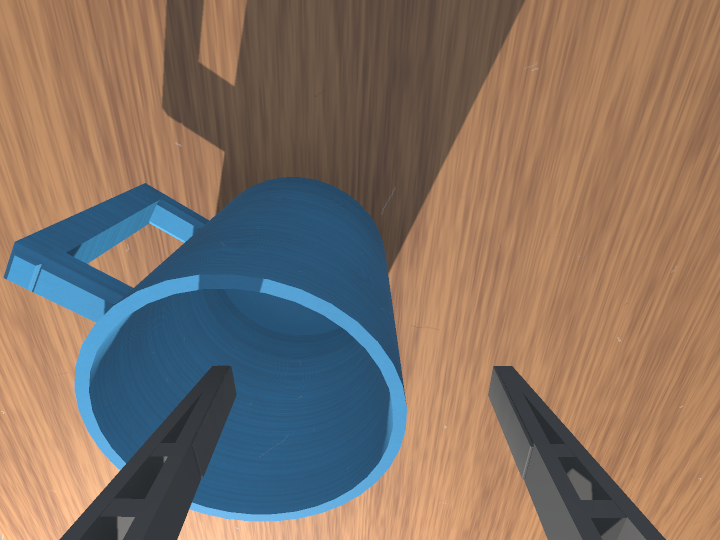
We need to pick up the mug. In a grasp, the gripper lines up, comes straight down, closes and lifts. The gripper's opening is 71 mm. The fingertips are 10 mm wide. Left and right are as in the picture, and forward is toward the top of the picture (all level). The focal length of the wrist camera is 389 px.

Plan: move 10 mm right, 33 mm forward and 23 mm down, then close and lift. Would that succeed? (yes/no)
no

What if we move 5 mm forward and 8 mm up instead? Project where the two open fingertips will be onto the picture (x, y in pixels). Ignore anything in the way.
(222, 386) and (502, 386)

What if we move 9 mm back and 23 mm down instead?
(258, 355) and (466, 355)

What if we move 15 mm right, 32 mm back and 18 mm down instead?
(303, 417) and (503, 418)

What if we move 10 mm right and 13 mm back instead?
(275, 415) and (519, 415)

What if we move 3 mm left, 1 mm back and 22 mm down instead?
(244, 336) and (460, 336)

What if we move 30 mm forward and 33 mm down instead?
(251, 237) and (473, 237)

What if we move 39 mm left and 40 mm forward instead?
(43, 247) and (346, 246)

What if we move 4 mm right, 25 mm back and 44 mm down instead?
(285, 354) and (459, 354)
